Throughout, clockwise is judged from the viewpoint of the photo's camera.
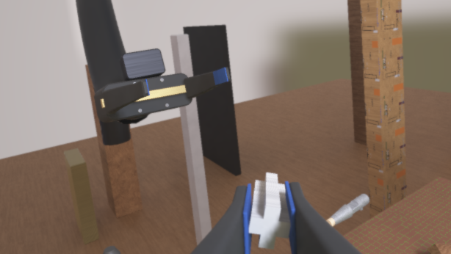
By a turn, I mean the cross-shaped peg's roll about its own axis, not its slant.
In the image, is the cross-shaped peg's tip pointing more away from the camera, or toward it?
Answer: Away
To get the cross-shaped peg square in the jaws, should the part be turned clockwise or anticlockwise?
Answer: Anticlockwise
